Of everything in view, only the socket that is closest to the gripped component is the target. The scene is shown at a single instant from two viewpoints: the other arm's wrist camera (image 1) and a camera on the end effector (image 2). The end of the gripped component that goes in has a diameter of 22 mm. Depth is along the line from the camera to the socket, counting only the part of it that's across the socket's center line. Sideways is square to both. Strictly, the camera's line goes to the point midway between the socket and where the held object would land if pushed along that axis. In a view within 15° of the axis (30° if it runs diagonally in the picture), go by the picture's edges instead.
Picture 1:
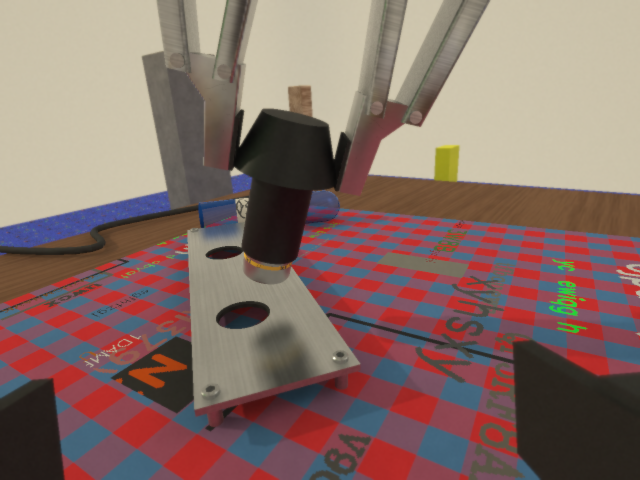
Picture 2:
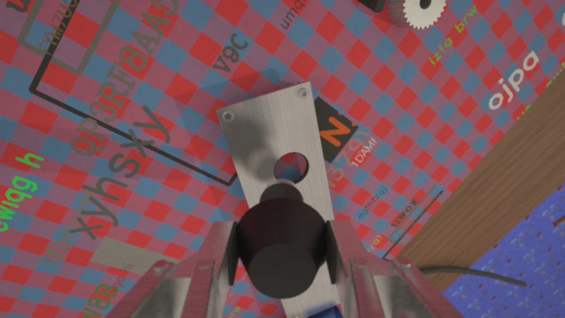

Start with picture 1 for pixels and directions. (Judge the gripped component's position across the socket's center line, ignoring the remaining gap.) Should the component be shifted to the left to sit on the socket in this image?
Yes
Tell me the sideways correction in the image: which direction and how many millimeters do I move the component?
Left, 12 mm
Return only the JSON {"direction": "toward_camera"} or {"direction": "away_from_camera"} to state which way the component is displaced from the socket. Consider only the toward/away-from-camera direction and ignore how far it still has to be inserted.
{"direction": "away_from_camera"}
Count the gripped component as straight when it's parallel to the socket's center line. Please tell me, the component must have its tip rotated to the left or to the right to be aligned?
To the right.
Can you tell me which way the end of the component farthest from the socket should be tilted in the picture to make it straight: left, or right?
Left
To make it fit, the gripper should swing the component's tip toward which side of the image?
Right
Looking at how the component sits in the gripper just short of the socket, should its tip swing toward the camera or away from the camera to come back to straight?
Its tip should swing 9° toward the camera.
